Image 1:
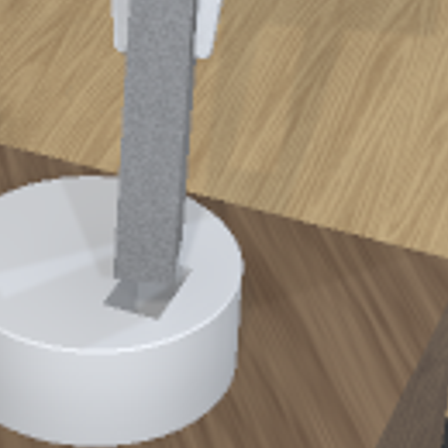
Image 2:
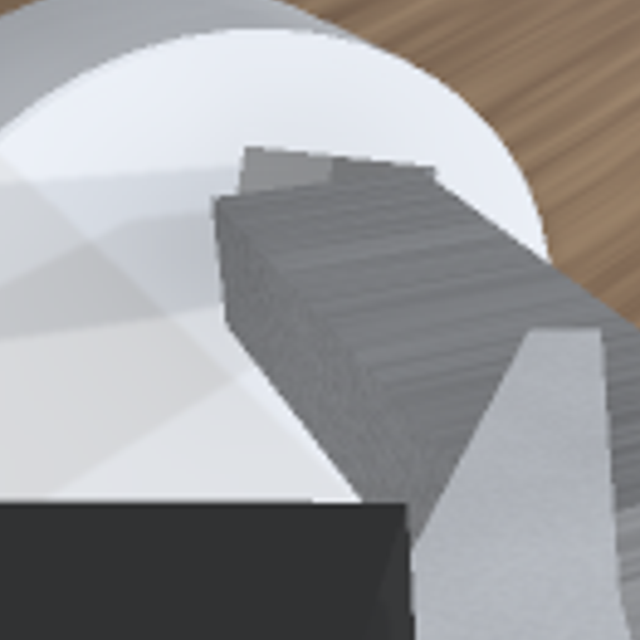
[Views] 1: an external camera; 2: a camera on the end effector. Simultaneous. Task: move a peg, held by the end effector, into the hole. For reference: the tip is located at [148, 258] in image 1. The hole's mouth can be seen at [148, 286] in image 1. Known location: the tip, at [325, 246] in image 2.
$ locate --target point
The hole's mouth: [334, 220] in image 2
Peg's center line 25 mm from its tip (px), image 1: [152, 191]
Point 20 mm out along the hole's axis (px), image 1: [149, 236]
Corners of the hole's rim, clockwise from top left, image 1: [138, 254], [192, 268], [158, 319], [102, 304]
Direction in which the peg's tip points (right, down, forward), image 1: [-0.03, 0.86, 0.51]
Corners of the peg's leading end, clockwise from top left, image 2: [210, 197], [421, 169], [429, 290], [226, 326]
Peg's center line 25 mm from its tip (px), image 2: [385, 304]
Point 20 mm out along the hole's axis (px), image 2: [393, 261]
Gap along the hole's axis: 7.9 mm
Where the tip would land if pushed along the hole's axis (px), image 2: [303, 230]
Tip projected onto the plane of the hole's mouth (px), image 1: [147, 277]
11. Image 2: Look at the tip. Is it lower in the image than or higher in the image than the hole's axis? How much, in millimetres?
Lower, 0.3 mm
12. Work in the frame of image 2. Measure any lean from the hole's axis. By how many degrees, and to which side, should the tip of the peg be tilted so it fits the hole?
5.2° to the left
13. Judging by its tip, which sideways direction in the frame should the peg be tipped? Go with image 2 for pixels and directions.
Left
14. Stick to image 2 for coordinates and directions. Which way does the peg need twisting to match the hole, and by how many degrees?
Clockwise, 15.3°
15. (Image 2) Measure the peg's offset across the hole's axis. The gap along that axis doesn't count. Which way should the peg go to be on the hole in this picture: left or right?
right
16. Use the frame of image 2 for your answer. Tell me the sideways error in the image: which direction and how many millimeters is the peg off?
Left, 4.7 mm
